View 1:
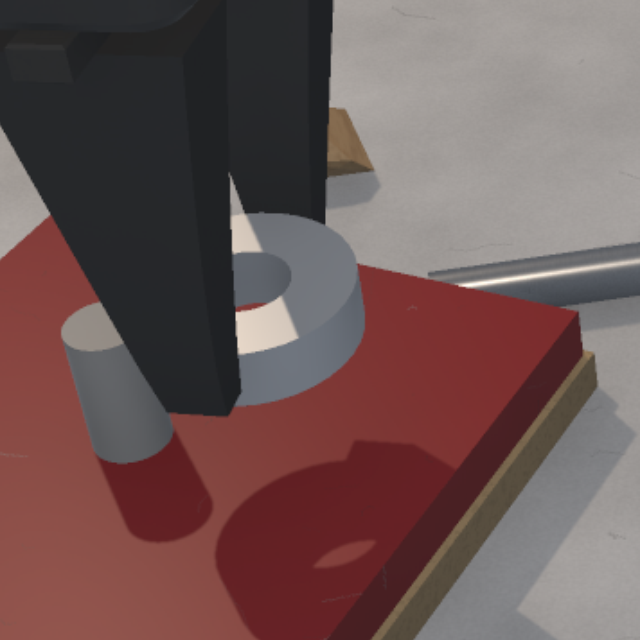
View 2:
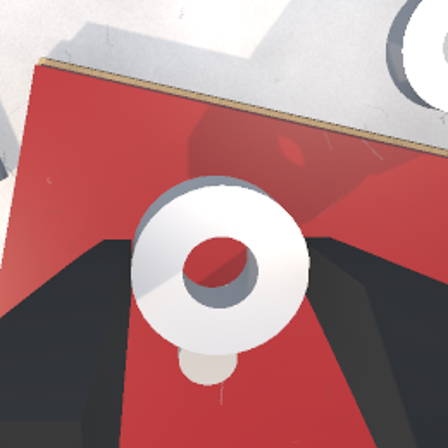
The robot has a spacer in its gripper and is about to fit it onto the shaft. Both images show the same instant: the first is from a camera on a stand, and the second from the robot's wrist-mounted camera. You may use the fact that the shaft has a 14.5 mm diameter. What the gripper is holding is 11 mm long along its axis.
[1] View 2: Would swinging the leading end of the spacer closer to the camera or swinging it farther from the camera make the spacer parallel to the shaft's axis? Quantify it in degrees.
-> closer, 2°
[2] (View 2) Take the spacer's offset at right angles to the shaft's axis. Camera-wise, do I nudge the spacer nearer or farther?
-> farther
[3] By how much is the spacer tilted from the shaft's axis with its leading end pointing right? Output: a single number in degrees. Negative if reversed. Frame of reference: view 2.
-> -2
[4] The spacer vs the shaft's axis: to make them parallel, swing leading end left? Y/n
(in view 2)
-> no
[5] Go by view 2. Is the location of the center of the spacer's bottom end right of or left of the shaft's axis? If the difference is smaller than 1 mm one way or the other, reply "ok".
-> right
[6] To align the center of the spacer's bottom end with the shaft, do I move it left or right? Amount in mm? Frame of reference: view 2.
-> left, 6.3 mm
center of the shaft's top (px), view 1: [103, 325]
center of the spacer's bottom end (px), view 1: [253, 332]
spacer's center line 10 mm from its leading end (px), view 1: [243, 286]
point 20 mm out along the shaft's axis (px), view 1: [77, 229]
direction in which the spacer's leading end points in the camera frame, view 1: [0.07, 0.79, 0.60]
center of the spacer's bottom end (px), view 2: [213, 255]
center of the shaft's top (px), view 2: [208, 359]
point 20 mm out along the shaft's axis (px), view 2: [217, 414]
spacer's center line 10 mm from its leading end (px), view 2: [219, 271]
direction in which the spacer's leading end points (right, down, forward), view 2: [-0.03, -0.18, 0.98]
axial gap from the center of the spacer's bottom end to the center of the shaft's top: 1.1 mm
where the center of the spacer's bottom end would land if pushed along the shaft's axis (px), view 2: [212, 253]
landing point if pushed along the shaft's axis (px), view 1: [254, 338]
